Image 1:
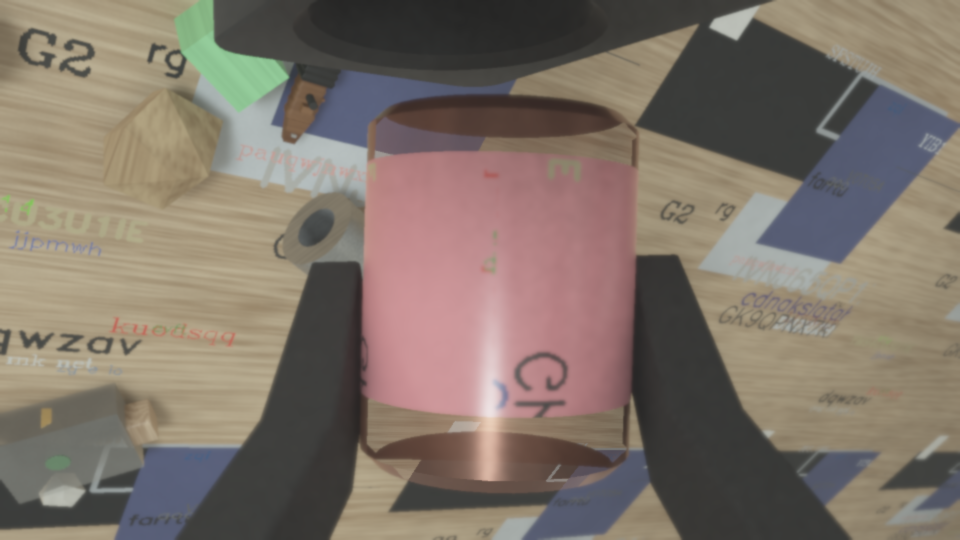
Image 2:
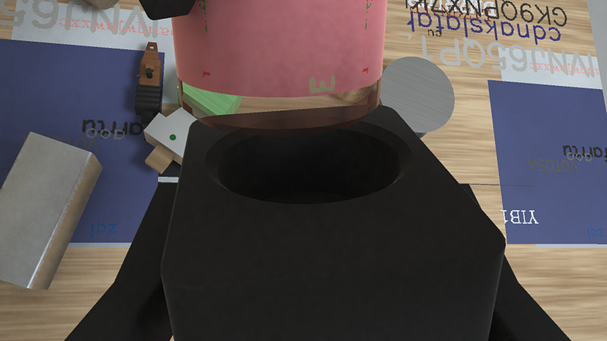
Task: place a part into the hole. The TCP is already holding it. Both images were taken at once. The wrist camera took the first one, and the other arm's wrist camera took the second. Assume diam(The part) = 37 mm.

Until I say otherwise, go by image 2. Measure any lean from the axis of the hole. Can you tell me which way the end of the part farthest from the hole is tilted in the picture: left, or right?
Right
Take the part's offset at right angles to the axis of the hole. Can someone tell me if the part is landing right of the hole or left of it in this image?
It's landing left of it.
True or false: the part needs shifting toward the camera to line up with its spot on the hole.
False
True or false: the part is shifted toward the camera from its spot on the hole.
True
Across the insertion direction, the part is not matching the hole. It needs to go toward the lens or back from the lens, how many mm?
Back from the lens, 4.7 mm.
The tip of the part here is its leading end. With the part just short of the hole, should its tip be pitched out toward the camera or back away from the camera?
Back away from the camera
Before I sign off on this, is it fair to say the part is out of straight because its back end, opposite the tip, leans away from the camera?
Yes
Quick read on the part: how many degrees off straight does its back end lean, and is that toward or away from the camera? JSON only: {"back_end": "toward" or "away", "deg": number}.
{"back_end": "away", "deg": 2}
